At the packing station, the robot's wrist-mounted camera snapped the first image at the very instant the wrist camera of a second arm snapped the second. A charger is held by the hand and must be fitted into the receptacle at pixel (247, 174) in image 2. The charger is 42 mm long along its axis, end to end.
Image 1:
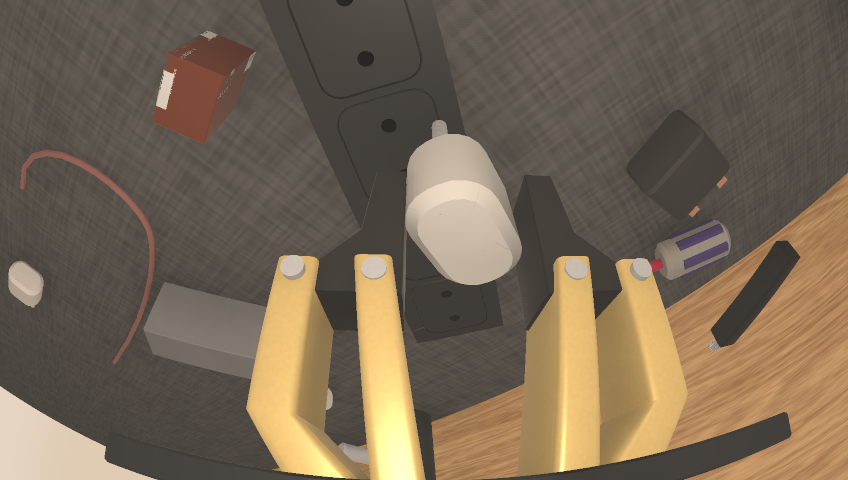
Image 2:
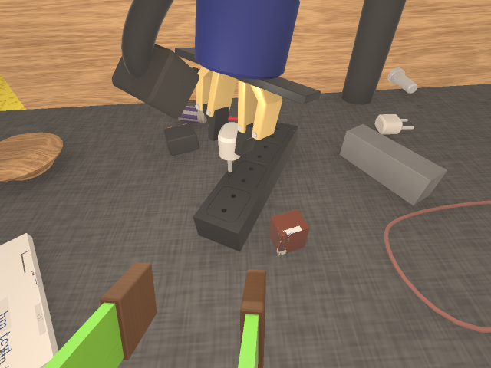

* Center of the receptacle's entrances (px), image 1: [397, 151]
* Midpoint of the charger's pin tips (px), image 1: [454, 150]
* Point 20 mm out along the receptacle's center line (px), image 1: [398, 185]
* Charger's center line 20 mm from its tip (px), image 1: [459, 187]
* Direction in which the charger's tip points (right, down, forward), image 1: [-0.01, -0.67, 0.74]
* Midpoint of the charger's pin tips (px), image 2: [232, 164]
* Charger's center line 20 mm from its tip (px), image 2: [231, 149]
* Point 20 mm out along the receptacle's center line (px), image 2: [246, 159]
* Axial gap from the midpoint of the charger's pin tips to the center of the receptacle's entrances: 7.4 mm
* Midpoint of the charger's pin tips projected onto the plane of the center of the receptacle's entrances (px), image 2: [232, 170]
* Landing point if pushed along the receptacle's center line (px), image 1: [451, 139]

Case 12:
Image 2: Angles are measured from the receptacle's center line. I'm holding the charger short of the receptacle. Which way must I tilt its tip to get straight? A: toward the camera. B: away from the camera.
A

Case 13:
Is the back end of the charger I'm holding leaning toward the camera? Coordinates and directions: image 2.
Yes.

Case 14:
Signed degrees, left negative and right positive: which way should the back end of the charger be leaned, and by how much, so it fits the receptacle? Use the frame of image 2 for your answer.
-2.6°

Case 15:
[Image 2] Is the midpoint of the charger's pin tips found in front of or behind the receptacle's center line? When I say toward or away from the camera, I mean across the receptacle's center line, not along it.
Behind

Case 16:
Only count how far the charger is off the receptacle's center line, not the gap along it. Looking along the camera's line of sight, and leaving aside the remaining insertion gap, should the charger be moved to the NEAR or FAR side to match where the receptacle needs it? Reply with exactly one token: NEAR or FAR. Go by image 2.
NEAR

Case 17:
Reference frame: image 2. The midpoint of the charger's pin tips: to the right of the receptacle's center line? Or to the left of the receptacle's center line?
Left

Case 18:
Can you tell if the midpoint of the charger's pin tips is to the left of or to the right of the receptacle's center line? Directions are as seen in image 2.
Left

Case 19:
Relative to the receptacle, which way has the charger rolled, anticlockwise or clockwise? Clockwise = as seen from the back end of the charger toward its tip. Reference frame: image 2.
Anticlockwise

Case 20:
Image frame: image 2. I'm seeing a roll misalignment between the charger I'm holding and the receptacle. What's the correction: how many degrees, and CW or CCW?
15.4° CW

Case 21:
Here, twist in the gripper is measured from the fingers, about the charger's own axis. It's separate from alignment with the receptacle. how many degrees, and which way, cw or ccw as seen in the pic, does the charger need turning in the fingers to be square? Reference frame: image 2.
31.3° cw

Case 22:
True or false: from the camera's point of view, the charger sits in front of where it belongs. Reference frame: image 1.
True
